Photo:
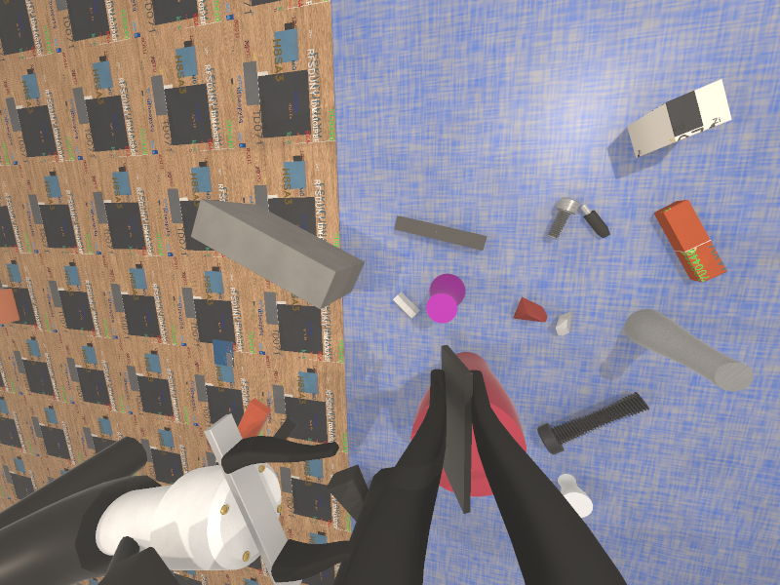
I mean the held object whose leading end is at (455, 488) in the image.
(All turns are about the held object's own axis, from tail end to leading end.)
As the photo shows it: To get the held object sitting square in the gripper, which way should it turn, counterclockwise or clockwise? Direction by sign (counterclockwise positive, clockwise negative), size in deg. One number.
-20

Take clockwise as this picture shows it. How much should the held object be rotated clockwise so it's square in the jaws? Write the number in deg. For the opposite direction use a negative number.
+20
